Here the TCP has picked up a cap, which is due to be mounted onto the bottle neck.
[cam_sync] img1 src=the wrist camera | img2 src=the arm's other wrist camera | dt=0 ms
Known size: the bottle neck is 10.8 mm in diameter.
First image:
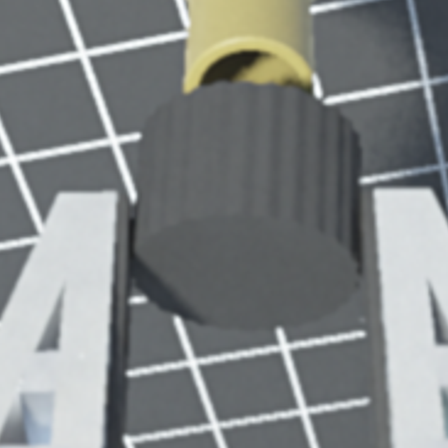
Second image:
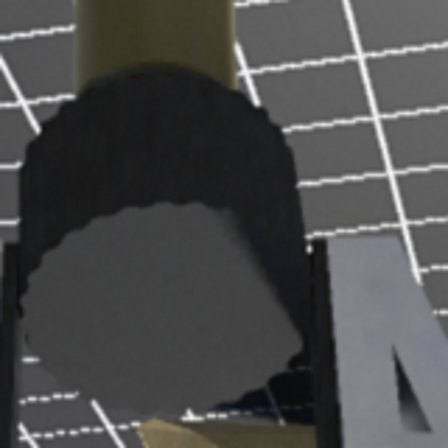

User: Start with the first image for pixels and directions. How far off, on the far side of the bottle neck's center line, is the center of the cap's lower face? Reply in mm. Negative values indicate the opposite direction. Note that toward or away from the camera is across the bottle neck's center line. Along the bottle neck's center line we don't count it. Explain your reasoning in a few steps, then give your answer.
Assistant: The first image: leading end at [250, 147], bottle neck at [250, 94]
The second image: leading end at [157, 183], bottle neck at [156, 109]
Let g be the gap along the axis, d the offset away from the first image's camera, and s the offset to the right in the first image
s ≈ 0.0 mm
In the first image it looks 4.2 mm out along the axis: 0.57 g + 0.82 d = 4.2
In the second image it looks 4.7 mm out along the axis: 0.84 g - 0.54 d = 4.7
Solving: g = 6.1 mm, d = 0.9 mm
Answer: 0.9
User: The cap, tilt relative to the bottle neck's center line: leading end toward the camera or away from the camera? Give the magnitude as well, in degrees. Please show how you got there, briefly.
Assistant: If it were straight, the cap would be seen about 37° from end-on
It's seen about 55° from end-on
Its back end leans 55 - 37 = 18° away from the camera, so its leading end points toward the camera
Answer: Toward, 18°
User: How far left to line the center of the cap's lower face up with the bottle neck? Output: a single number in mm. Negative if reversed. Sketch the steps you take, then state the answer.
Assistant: Leading end at [250, 147], bottle neck at [250, 94]
Gap along the axis ≈ 6.1 mm
Pushed straight on, it lands at [250, 103]
Its miss has a component of 0.2 px right
Scale that way ≈ 12.17 px/mm
Offset = 0.2 / 12.17 = 0.0 mm
Answer: 0.0
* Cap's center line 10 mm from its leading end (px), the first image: [245, 255]
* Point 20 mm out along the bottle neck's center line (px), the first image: [250, 251]
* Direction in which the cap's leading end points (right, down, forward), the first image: [0.02, -0.88, 0.48]
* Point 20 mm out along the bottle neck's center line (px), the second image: [162, 387]
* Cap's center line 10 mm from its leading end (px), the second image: [166, 292]
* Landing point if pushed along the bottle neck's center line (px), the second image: [156, 102]
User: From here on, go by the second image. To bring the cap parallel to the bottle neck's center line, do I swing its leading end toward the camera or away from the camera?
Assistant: Toward
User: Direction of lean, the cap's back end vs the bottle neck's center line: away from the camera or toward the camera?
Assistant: Toward
